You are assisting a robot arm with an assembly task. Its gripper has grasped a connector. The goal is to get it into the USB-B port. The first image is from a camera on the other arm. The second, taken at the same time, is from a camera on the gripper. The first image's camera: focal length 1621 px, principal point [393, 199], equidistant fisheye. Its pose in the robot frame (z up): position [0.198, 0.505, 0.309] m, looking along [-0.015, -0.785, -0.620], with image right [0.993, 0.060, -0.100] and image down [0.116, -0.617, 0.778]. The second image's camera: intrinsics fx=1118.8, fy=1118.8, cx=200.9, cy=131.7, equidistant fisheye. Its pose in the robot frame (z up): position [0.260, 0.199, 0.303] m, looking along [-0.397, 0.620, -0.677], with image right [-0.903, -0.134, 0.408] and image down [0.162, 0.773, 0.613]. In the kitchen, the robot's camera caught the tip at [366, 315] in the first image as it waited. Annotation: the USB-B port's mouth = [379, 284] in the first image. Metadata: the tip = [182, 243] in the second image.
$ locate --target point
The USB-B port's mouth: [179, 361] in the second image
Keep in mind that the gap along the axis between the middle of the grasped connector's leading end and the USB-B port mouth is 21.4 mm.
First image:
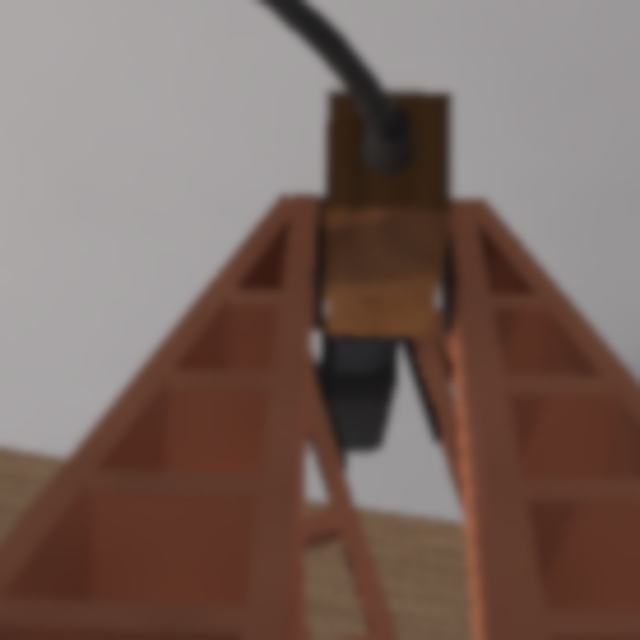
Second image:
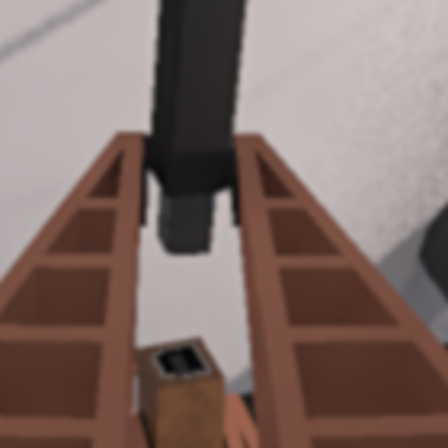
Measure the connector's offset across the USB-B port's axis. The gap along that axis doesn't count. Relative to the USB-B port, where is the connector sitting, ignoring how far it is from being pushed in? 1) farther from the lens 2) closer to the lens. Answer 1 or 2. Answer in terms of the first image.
1

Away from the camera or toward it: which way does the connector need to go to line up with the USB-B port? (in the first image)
toward
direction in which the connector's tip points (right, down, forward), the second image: [-0.08, 0.89, 0.45]
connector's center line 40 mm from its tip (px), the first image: [351, 409]
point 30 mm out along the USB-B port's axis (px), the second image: [181, 208]

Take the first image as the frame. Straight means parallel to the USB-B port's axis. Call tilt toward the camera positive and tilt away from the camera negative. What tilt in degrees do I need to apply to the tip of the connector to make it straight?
+3°

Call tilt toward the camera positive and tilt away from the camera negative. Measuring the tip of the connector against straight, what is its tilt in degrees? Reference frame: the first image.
-3°
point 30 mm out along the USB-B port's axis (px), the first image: [374, 357]
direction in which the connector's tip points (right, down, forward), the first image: [0.07, -0.43, -0.90]
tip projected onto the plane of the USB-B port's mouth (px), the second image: [180, 349]

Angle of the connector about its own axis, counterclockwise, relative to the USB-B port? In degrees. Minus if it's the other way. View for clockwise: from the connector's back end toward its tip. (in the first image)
-1

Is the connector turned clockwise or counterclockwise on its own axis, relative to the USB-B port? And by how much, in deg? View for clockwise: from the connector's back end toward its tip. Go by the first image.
clockwise, 1 deg

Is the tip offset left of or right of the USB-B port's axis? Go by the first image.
left

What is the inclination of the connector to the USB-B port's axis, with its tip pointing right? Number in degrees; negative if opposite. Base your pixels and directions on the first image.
+2
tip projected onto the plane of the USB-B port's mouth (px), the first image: [368, 258]

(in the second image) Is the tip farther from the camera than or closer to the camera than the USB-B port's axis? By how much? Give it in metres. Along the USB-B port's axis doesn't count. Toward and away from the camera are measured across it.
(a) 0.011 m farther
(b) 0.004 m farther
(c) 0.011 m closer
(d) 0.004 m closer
b

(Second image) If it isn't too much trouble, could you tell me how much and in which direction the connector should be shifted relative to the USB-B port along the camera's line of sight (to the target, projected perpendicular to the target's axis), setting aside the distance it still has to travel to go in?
4 mm toward the camera

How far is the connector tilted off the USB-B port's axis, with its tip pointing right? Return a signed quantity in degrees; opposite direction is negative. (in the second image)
-3

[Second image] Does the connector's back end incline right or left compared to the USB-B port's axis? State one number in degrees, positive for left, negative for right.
-3
